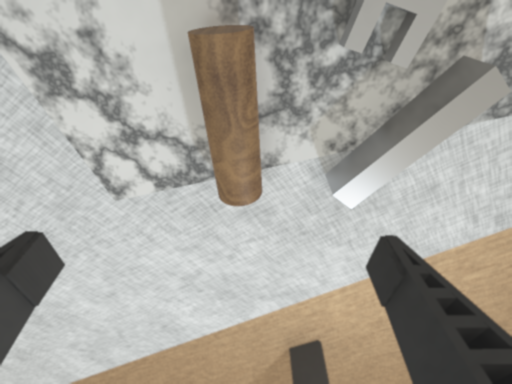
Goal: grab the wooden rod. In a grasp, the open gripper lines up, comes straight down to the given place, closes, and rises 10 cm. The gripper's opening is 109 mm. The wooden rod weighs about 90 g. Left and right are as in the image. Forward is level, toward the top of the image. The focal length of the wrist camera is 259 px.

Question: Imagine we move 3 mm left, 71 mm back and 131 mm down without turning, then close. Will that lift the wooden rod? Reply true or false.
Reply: true

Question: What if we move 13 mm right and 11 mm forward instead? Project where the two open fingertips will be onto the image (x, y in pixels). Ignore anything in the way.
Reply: [79, 225] and [420, 229]

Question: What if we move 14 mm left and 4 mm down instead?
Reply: [22, 239] and [328, 242]
